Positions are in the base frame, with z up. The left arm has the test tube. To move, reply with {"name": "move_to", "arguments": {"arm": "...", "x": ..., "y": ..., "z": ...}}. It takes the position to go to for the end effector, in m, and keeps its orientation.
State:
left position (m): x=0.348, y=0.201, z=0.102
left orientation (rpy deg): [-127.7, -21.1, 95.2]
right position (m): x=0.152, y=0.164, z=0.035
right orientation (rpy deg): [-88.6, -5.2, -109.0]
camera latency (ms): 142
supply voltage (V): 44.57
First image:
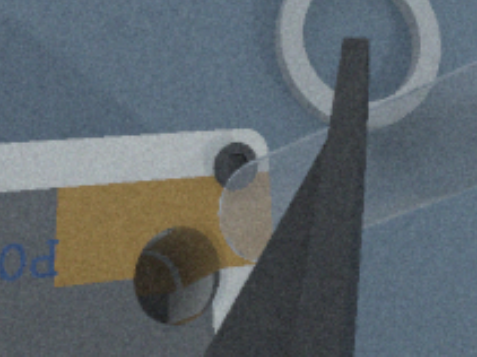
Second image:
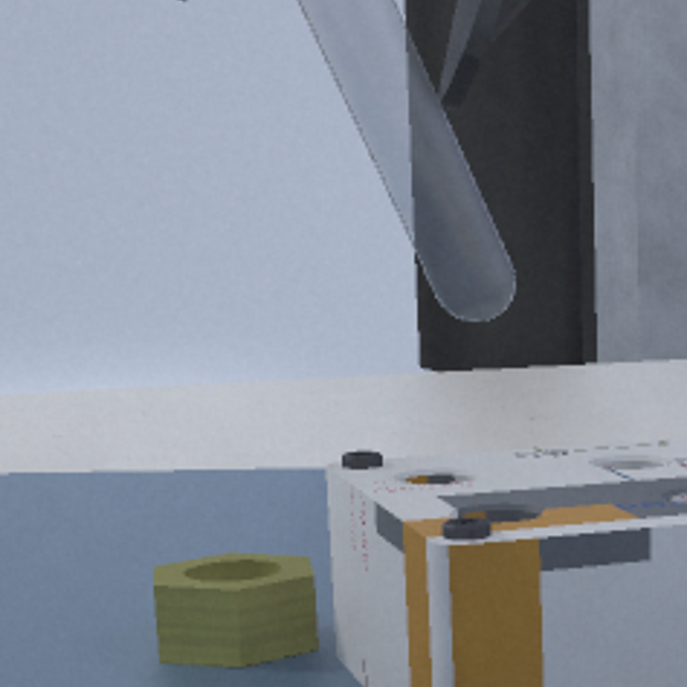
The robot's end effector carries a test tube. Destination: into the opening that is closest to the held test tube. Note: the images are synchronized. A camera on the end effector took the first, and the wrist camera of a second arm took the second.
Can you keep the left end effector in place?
{"name": "move_to", "arguments": {"arm": "left", "x": 0.348, "y": 0.201, "z": 0.102}}
